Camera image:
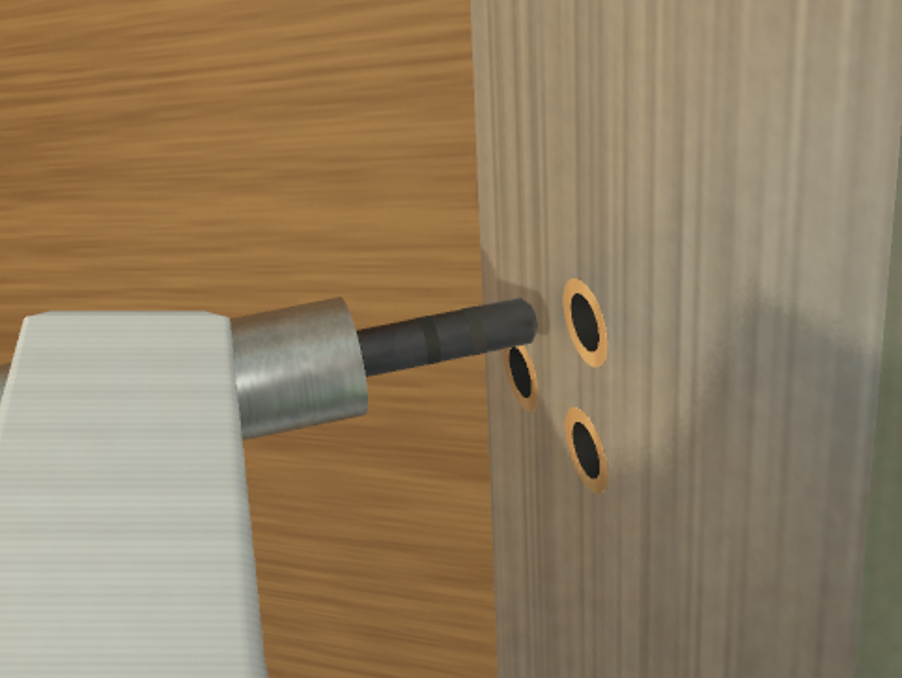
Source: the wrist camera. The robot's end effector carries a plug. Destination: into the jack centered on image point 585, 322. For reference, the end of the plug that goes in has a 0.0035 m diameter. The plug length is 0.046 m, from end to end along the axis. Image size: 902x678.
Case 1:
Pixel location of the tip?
[531, 319]

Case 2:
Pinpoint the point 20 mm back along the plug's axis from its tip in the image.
[272, 371]

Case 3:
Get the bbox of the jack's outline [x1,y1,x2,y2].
[570, 293, 599, 351]

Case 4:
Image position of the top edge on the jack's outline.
[576, 293]

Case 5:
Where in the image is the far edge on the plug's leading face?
[527, 320]

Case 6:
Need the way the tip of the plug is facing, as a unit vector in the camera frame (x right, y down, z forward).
[0.98, -0.17, 0.12]

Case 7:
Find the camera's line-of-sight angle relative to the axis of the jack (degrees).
67°

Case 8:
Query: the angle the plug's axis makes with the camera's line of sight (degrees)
73°

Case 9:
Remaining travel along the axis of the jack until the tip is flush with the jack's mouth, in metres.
0.0013 m

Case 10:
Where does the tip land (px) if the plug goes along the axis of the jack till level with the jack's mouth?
[547, 315]

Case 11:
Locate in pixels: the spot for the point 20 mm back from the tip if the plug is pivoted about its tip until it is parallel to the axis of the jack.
[277, 380]

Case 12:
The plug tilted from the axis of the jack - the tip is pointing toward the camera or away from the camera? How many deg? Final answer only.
Toward, 4°

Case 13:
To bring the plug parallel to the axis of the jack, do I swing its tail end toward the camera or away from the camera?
Toward

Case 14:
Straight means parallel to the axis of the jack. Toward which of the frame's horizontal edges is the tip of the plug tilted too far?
Toward the bottom edge

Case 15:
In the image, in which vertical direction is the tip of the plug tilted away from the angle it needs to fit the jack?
Down

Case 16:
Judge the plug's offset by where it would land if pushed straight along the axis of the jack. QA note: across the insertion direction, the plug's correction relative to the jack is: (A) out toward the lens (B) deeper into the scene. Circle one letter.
A

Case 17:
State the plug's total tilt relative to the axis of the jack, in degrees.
5°
